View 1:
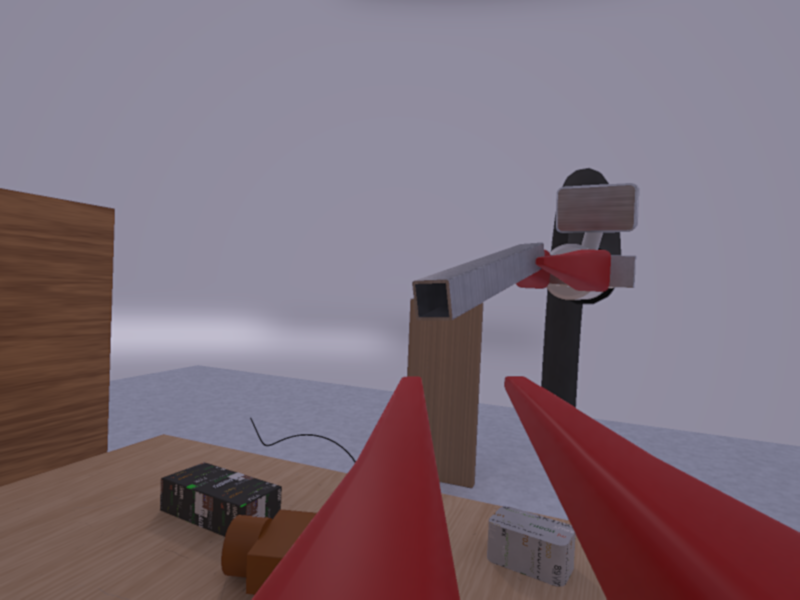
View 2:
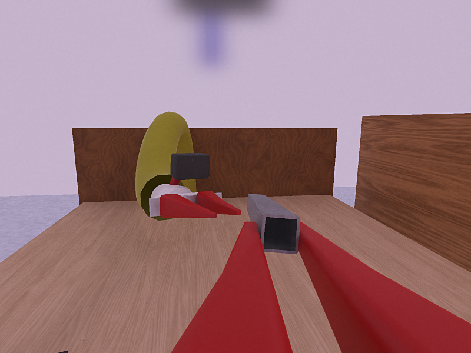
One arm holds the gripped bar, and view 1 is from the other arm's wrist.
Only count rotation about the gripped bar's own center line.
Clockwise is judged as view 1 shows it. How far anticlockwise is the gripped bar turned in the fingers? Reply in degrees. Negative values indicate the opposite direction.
4

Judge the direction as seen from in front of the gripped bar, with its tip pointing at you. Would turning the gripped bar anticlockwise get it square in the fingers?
No
